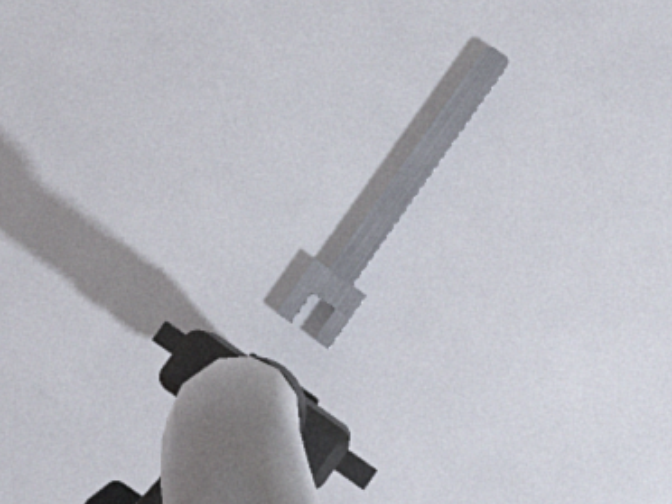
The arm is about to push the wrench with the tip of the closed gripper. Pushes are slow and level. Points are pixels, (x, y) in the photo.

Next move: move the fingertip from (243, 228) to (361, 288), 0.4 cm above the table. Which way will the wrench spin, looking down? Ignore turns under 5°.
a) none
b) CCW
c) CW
b
